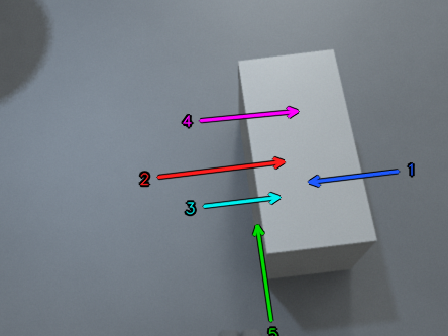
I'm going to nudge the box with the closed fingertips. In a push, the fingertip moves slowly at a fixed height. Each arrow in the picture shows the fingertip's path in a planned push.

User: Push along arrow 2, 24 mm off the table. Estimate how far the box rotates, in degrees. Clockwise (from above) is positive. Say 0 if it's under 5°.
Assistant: 0
